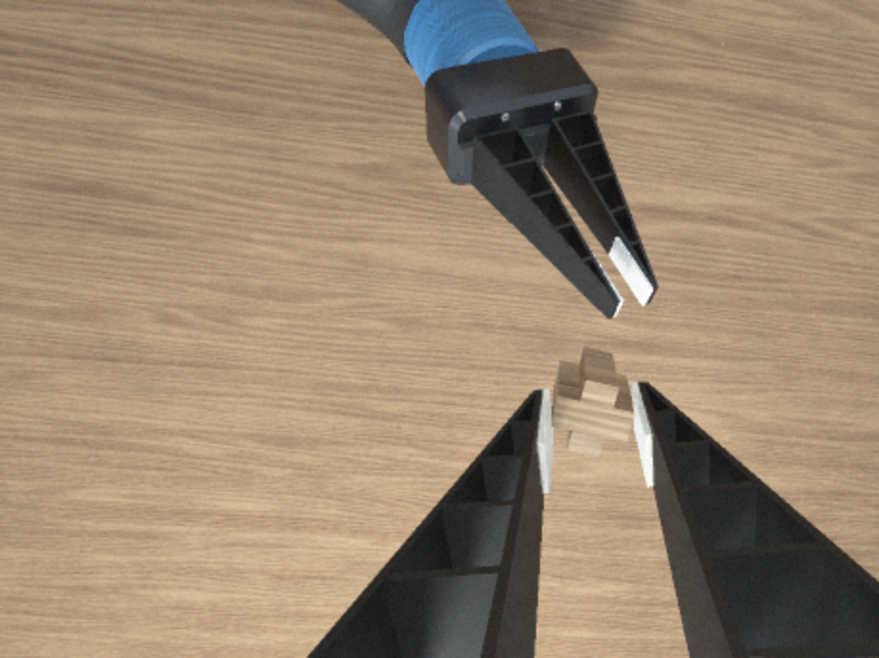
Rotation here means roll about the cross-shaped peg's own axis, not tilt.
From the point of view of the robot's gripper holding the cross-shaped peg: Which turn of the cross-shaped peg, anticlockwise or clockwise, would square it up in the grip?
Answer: anticlockwise
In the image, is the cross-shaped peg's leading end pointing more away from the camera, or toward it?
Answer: away
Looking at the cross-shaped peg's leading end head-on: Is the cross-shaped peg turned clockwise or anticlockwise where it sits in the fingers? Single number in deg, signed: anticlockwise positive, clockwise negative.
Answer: 18
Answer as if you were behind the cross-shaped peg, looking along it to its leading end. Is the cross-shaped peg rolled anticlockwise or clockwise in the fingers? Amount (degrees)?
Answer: 18 degrees clockwise
